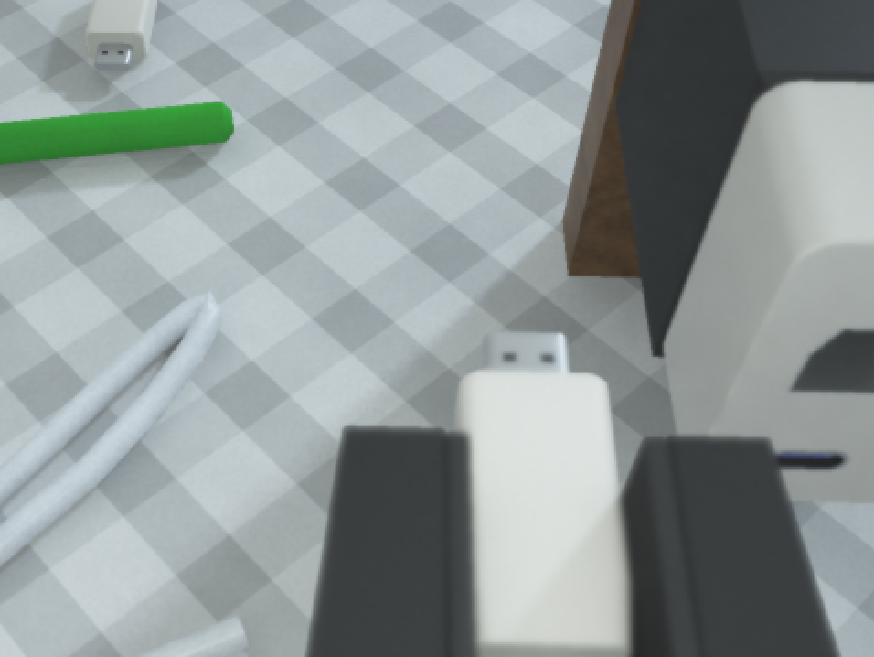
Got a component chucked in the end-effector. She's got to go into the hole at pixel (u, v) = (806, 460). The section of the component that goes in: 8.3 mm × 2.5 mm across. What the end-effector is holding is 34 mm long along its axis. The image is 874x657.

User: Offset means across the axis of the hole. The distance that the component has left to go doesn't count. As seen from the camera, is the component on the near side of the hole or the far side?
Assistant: near
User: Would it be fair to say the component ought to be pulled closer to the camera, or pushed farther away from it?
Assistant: pushed
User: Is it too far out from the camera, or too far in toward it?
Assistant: Too far in toward the camera, 40 mm.
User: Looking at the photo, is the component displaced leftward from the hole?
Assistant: Yes
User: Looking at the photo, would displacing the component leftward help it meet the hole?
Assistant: No
